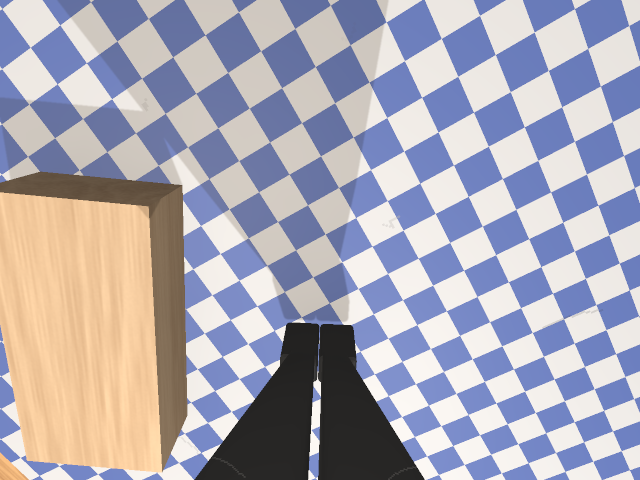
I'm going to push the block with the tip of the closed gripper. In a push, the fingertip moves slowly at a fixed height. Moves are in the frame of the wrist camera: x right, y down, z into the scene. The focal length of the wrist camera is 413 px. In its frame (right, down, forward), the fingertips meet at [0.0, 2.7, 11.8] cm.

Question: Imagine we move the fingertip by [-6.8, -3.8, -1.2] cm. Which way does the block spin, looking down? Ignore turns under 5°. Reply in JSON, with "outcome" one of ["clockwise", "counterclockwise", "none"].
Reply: {"outcome": "counterclockwise"}

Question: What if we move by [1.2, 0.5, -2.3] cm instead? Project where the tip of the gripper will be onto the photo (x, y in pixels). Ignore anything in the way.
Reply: [373, 379]
